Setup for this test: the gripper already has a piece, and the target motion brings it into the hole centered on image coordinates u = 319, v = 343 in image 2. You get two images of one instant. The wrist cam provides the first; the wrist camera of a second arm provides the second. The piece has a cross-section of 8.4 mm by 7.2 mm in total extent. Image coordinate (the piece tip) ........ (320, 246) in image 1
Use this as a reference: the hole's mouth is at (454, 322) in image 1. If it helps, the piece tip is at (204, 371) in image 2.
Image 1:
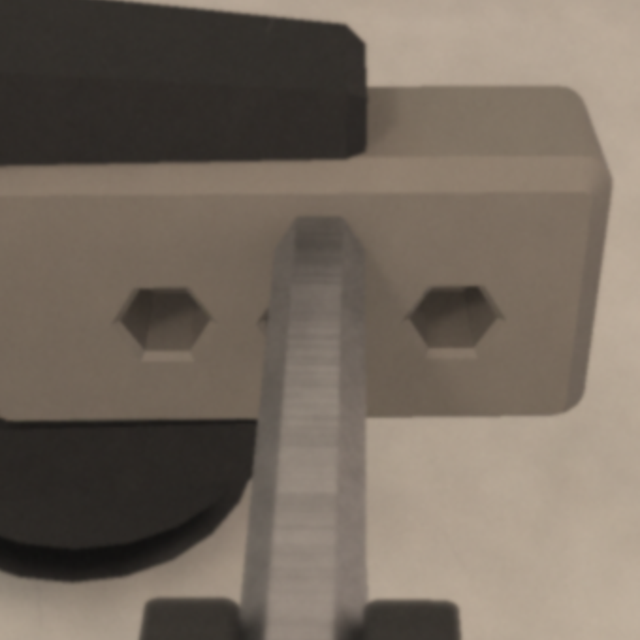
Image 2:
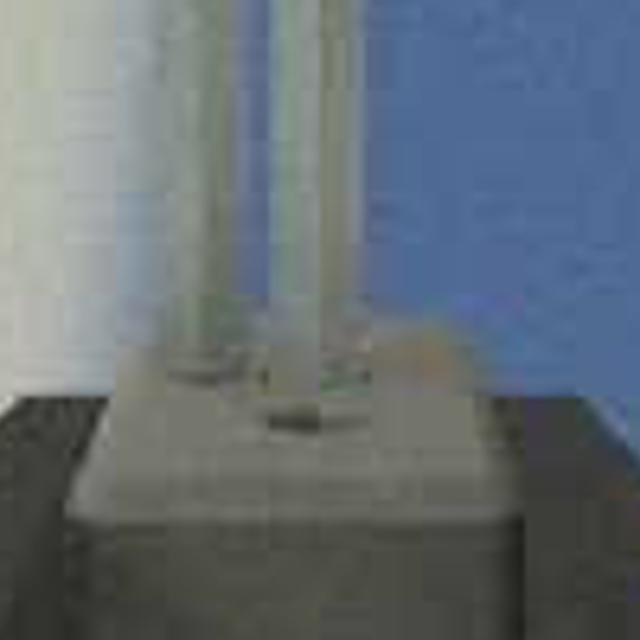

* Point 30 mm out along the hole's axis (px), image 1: (491, 561)
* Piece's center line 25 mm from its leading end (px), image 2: (201, 66)
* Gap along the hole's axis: 0.3 mm
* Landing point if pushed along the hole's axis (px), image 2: (204, 375)
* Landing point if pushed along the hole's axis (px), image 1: (320, 244)
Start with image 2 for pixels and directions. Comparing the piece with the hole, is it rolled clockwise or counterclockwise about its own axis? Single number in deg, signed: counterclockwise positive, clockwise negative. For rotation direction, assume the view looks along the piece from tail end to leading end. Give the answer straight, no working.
0
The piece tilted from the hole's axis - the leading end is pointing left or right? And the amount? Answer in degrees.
0 deg
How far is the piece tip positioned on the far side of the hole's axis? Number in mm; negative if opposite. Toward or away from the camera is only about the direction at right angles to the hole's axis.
-12.7
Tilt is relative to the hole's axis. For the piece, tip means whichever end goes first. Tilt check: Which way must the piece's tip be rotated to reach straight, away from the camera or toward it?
The tip must be rotated 2° toward the camera.
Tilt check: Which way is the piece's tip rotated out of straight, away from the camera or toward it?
The tip is rotated 2° away from the camera.
